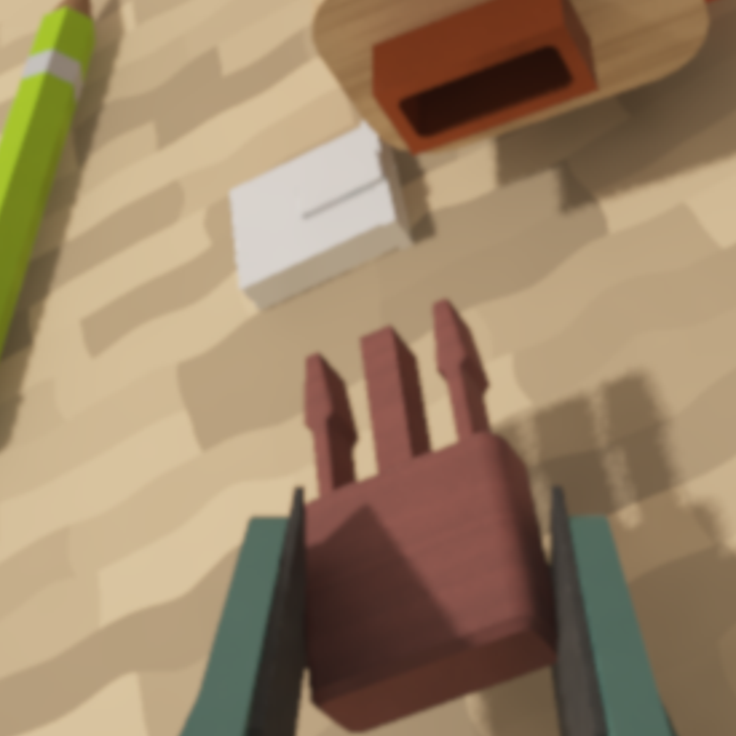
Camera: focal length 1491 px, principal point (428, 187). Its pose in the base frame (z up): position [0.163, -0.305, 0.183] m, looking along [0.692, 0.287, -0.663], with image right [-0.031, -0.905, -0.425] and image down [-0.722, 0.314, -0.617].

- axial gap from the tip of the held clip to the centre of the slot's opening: 29.6 mm
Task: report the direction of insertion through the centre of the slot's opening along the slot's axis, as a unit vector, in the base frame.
[1.00, 0.00, 0.00]
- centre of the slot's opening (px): (485, 93)
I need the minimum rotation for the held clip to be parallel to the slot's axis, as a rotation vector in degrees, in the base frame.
[0, 0, -6]
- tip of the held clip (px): (388, 344)
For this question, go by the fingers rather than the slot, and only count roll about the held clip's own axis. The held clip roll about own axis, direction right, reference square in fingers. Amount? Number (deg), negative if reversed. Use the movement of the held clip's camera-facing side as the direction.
-26
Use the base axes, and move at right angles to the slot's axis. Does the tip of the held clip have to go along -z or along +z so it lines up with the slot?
+z
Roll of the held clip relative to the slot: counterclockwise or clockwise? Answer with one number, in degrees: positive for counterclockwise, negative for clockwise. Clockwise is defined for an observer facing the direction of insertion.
0
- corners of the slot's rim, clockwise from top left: (393, 101), (554, 41), (577, 85), (420, 141)
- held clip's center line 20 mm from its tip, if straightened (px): (390, 494)
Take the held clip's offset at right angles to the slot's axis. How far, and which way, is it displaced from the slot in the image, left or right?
13.1 mm left
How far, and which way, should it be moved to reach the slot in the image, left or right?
13.1 mm right
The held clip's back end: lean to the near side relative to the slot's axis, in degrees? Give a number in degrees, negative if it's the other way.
2
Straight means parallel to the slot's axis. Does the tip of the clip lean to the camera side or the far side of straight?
It leans to the far side, by 2°.
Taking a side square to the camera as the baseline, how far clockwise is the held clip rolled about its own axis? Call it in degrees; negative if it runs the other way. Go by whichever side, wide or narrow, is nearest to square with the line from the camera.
-21
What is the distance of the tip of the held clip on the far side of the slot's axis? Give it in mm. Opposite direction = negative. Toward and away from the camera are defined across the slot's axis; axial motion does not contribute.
11.2
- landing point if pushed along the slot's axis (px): (385, 162)
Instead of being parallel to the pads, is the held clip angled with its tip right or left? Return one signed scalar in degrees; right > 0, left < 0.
-8
